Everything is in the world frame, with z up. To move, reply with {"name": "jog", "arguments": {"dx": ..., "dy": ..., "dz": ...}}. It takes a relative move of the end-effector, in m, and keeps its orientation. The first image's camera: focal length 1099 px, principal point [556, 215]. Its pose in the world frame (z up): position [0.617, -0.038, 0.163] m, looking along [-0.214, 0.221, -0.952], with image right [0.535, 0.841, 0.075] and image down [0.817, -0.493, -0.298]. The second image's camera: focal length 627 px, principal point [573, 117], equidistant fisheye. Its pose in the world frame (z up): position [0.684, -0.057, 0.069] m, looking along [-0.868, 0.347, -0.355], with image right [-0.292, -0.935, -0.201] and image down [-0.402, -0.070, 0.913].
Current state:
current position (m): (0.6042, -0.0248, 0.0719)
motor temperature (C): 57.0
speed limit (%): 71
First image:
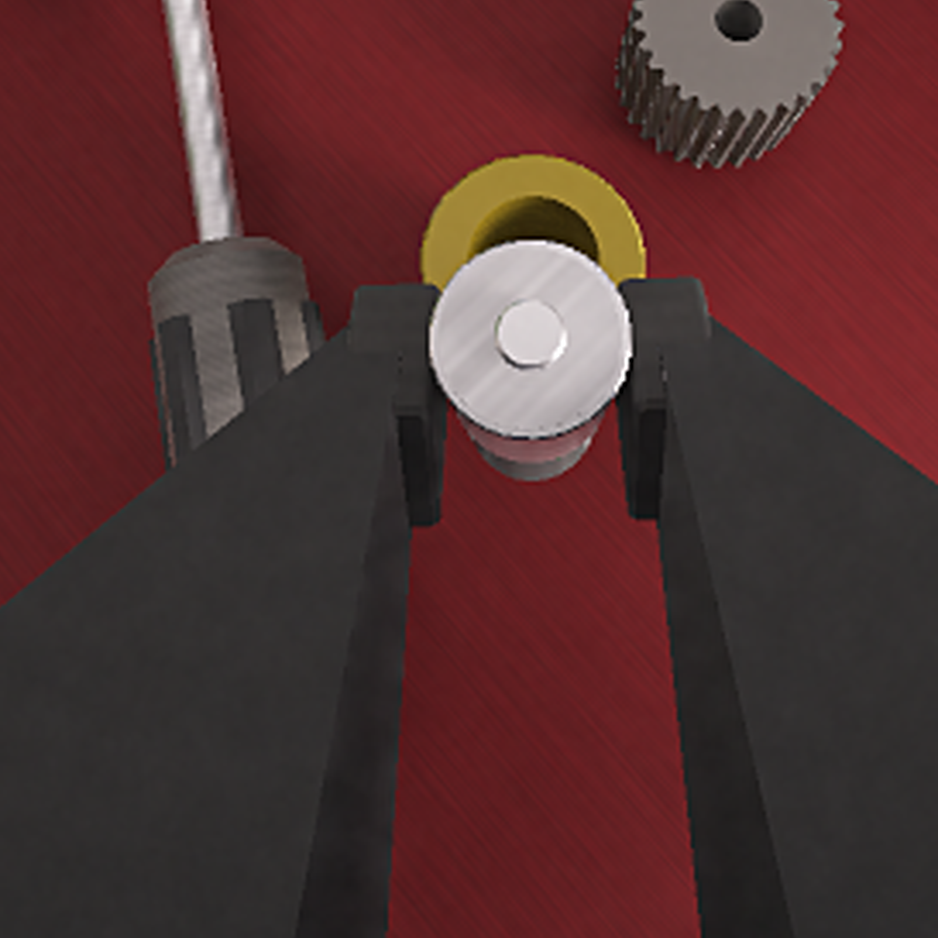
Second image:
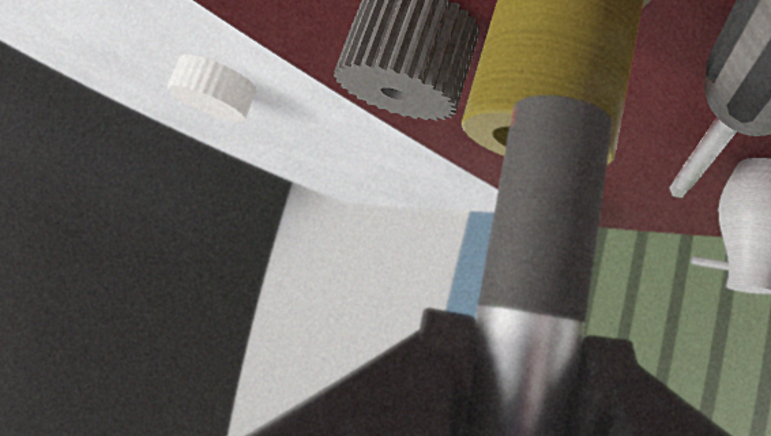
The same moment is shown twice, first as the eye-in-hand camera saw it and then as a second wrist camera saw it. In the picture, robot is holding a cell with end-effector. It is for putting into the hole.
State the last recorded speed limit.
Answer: 71%
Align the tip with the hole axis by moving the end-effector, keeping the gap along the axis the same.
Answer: {"name": "jog", "arguments": {"dx": -0.0157, "dy": 0.0101, "dz": 0.0000}}
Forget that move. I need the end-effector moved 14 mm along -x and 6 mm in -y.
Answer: {"name": "jog", "arguments": {"dx": -0.0140, "dy": -0.0060, "dz": 0.0000}}
